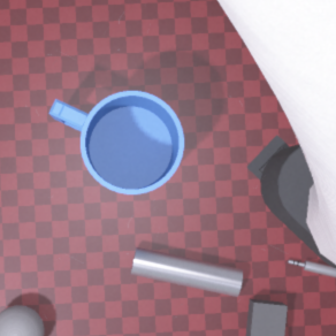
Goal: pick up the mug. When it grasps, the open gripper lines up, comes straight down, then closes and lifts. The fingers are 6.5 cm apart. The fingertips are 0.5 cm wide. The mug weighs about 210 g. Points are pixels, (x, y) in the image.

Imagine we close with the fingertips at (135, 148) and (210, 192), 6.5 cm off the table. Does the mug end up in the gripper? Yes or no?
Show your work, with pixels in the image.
Way in: clear.
The fingers overlap it by 2.7 cm from their tips.
Width at the pads: 0.3 cm
Once gripped, the pads press on it head-on.
Weight: about 210 g
Center of mass: (124, 142), 4.2 cm horizontally from the middle of where it's gripped
The pads can hold that.
Answer: Yes
